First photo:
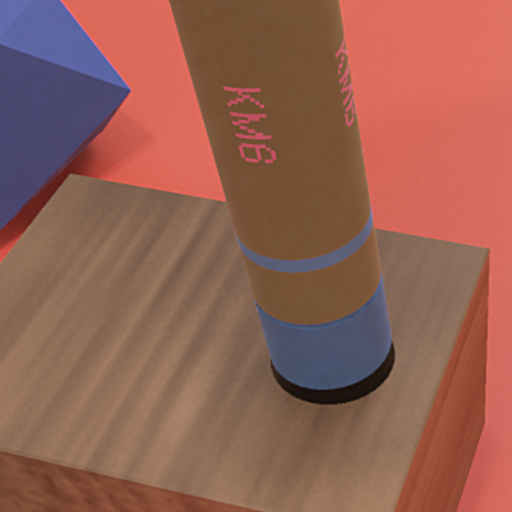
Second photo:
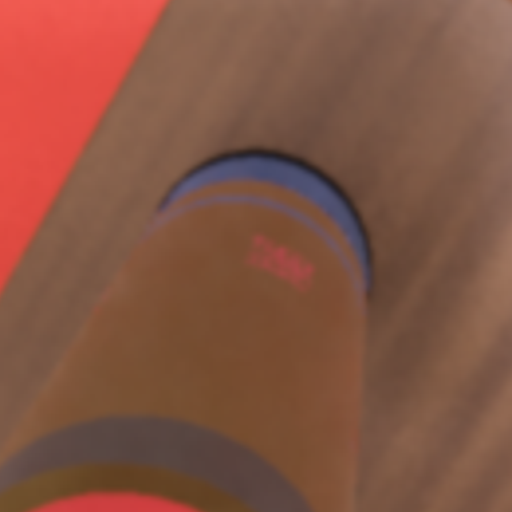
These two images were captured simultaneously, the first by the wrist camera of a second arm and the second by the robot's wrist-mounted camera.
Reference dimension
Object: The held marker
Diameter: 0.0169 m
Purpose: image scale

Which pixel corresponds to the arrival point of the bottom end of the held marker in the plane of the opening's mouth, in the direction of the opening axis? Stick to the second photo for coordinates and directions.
(258, 268)
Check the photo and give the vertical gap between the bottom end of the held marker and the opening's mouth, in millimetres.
1.9
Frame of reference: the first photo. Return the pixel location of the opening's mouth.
(333, 356)
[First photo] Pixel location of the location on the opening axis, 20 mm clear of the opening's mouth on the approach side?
(319, 250)
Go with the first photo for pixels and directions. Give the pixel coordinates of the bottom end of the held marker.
(331, 347)
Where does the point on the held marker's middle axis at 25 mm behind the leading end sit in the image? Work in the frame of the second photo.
(236, 332)
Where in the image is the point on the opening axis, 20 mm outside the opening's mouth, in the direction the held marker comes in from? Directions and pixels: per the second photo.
(226, 310)
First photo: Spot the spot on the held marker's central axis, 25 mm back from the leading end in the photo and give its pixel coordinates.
(301, 209)
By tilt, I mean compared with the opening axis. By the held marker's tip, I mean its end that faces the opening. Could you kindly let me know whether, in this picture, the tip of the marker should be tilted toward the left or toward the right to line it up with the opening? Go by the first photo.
The tip should be tilted toward the left.
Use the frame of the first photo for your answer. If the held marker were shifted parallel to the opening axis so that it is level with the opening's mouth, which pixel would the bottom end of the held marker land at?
(332, 356)
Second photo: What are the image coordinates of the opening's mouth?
(258, 267)
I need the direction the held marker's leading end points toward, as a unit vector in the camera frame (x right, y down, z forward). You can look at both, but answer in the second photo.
[0.00, -0.38, 0.92]
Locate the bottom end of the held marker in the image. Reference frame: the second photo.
(256, 272)
